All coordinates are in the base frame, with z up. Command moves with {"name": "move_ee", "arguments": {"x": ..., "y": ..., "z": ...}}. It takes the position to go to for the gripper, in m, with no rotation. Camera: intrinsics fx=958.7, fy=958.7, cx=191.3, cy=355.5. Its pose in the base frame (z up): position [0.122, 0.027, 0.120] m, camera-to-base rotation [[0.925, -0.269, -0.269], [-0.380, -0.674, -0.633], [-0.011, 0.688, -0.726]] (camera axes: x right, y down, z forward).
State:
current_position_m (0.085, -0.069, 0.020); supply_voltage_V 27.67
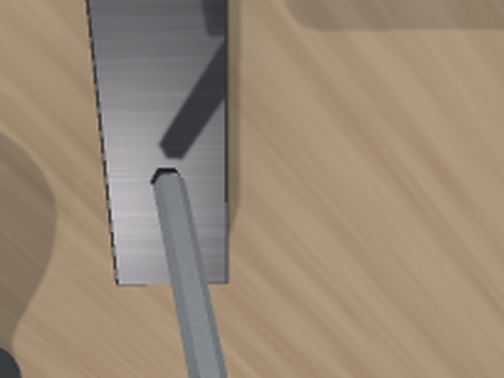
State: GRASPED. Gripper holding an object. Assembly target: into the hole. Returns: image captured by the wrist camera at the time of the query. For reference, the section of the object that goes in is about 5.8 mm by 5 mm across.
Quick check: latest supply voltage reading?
27.67 V
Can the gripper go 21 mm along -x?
{"name": "move_ee", "arguments": {"x": 0.064, "y": -0.069, "z": 0.020}}
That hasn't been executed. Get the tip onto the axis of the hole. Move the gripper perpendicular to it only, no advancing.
{"name": "move_ee", "arguments": {"x": 0.083, "y": -0.072, "z": 0.020}}
